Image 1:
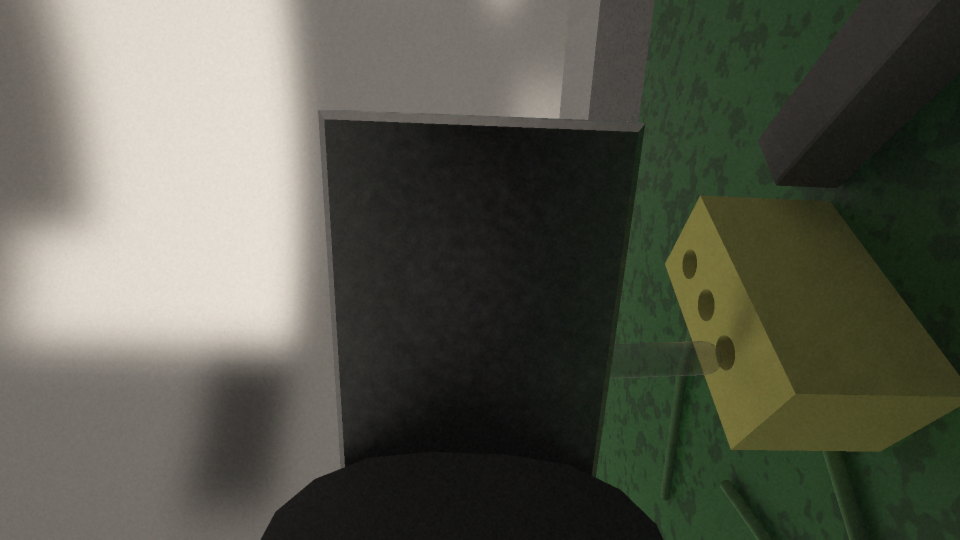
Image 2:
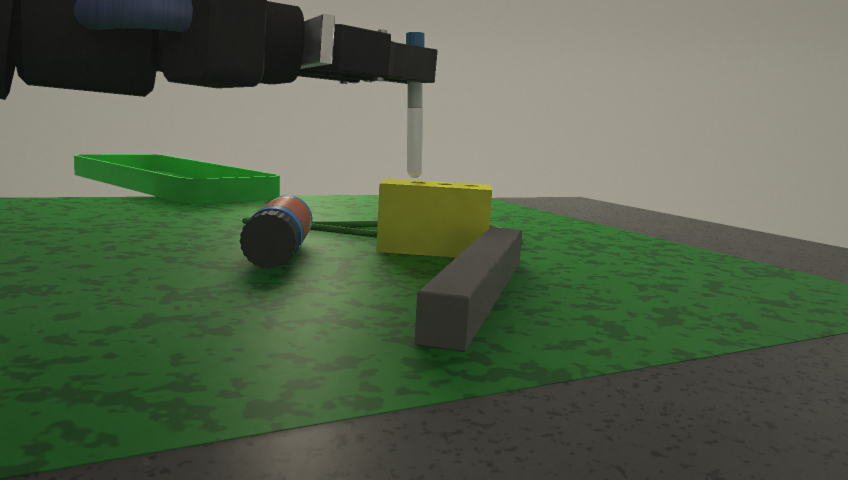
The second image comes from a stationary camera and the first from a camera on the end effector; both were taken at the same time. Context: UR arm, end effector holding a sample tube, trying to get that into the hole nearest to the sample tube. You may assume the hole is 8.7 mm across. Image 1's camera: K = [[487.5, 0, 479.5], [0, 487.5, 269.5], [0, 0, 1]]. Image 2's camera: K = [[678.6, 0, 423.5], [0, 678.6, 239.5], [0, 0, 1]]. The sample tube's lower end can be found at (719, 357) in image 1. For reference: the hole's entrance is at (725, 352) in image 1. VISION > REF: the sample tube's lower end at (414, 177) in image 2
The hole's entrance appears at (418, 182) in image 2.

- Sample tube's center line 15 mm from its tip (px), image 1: (659, 359)
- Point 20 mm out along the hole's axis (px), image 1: (646, 350)
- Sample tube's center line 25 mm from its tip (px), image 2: (414, 132)
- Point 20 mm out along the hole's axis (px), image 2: (420, 146)
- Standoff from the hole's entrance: 2.6 mm
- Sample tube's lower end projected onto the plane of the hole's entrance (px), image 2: (414, 182)
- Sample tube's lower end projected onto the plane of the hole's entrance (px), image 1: (729, 357)

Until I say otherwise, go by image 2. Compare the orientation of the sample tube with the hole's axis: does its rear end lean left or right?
Left

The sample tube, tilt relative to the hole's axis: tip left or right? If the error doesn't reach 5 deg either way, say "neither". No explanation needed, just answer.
neither

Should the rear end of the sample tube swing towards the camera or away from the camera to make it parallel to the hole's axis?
Towards

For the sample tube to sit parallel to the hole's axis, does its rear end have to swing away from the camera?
No

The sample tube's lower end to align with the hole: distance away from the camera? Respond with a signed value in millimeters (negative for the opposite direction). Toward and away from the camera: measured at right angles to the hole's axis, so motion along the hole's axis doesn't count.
0.7

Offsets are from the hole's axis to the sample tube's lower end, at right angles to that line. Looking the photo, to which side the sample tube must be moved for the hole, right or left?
Right

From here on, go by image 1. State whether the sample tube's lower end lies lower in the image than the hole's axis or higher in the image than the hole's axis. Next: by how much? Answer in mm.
1.2 mm lower

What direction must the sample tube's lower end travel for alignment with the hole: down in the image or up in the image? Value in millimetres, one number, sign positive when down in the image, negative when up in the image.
-1.2
